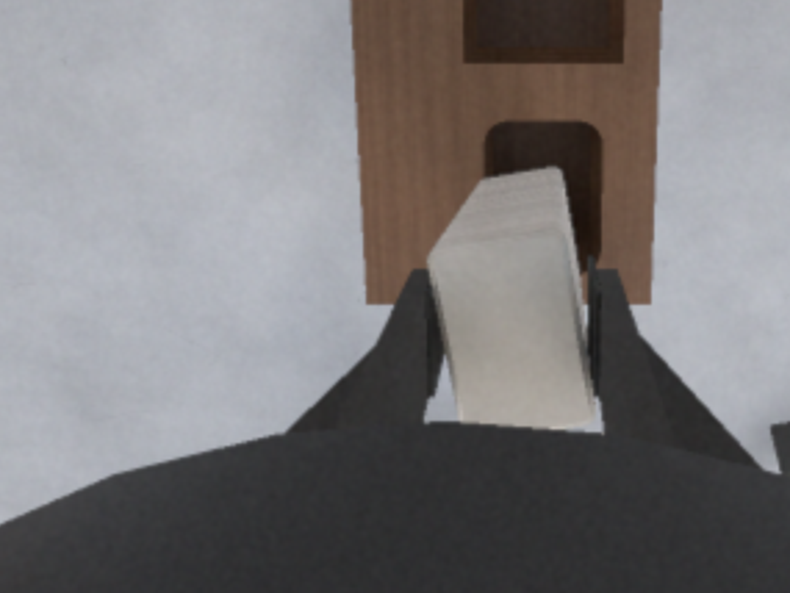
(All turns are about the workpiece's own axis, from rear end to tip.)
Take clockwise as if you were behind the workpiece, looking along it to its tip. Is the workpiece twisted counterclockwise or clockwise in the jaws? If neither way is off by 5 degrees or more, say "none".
Counterclockwise
